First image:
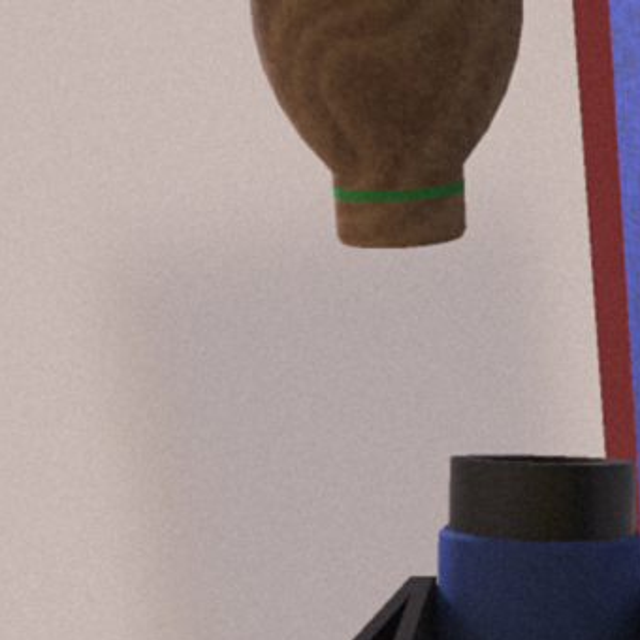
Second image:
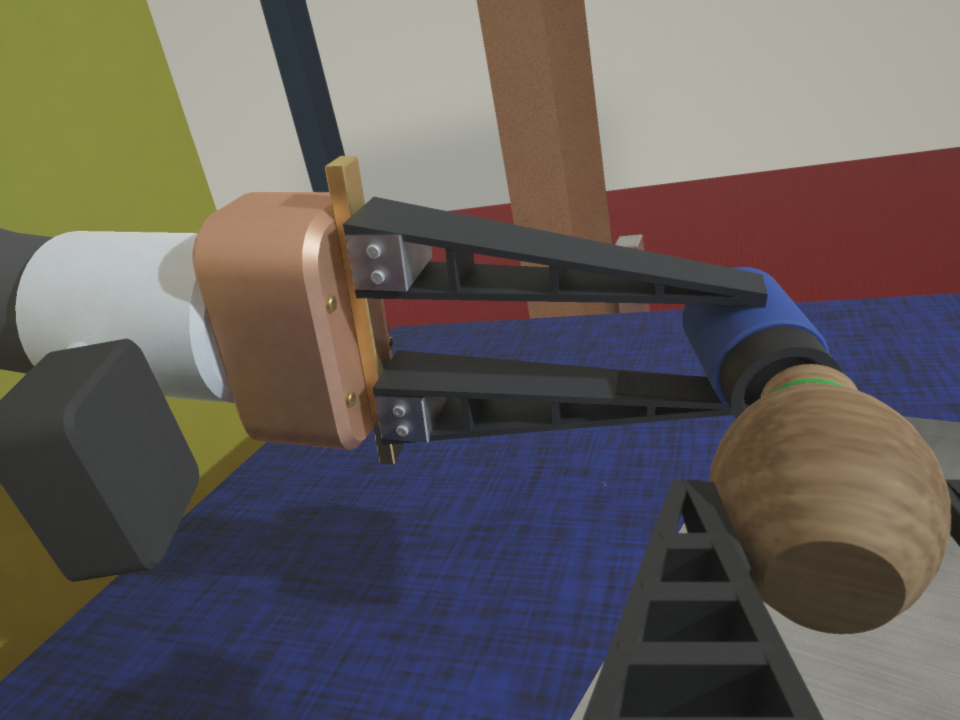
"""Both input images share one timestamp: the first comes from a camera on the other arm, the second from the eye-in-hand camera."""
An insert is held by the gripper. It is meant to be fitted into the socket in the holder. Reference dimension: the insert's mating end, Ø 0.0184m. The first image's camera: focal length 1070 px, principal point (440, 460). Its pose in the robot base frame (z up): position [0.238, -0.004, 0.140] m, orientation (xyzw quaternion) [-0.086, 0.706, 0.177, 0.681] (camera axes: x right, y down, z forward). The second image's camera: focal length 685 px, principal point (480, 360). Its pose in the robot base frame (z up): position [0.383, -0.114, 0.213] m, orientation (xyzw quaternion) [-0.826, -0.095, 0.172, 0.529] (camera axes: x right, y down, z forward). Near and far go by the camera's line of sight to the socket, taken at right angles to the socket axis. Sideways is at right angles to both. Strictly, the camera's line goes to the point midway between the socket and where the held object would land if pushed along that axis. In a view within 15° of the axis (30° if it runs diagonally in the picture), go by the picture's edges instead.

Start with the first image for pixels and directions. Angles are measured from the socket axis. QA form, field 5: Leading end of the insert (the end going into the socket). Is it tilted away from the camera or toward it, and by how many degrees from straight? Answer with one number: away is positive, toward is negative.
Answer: 19°
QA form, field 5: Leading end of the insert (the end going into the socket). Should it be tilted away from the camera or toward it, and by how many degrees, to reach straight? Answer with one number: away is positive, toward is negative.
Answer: -19°
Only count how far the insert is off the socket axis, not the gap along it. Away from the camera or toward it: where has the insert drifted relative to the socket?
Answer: Toward it
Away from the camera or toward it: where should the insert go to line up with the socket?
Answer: Away from it
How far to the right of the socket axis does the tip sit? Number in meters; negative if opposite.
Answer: -0.021
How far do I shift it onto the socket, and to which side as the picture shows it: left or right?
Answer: 21 mm to the right
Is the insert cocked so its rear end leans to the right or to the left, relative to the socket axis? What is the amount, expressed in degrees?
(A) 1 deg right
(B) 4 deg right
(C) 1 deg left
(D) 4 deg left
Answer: D
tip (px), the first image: (402, 237)
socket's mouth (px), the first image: (542, 459)
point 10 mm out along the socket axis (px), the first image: (544, 393)
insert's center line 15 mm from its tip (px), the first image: (395, 127)
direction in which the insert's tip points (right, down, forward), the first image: [0.05, 0.93, 0.36]
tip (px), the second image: (808, 401)
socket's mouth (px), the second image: (786, 393)
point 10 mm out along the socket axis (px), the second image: (802, 417)
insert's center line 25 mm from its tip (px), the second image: (818, 478)
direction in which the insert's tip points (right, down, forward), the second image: [0.32, -0.49, 0.81]
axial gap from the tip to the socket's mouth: 0.031 m
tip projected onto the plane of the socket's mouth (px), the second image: (755, 326)
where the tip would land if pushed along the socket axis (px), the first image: (397, 458)
